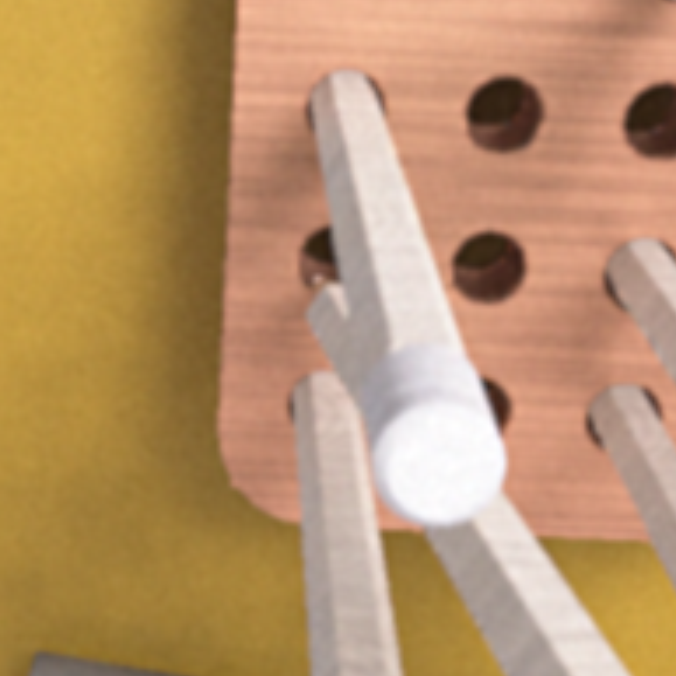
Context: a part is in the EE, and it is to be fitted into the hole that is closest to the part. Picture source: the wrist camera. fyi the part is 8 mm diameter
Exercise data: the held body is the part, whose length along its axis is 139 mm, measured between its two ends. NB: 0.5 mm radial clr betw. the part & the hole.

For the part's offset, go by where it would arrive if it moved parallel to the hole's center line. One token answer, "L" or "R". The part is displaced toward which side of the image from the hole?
L
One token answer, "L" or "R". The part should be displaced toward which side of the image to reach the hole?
R
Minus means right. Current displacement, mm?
2.4 mm
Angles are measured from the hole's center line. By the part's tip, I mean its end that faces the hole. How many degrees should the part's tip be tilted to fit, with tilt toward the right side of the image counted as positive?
7.8°
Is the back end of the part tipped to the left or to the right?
right
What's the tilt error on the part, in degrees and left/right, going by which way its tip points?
7.8° left
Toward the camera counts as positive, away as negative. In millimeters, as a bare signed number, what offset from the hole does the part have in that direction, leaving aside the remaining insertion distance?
-1.8
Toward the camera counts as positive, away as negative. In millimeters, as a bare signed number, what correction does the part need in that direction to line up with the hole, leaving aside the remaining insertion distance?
1.8
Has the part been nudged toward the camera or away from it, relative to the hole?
Away from it
